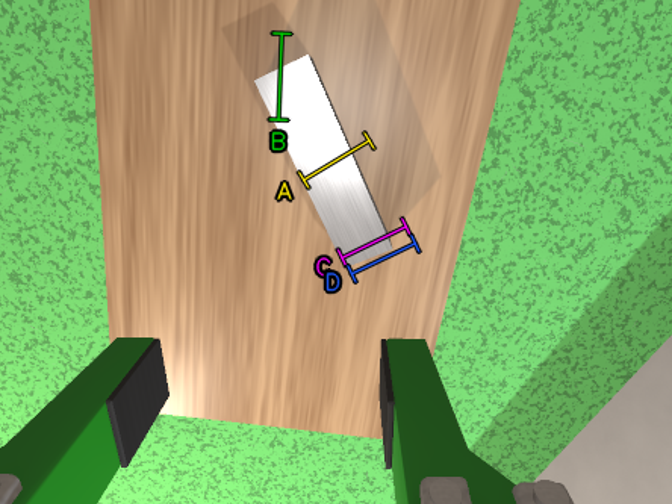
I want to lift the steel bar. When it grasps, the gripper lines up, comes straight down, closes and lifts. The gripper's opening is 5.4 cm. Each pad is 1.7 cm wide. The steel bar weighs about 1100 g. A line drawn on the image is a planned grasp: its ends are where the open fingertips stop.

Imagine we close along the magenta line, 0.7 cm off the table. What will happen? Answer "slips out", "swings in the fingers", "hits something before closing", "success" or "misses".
swings in the fingers
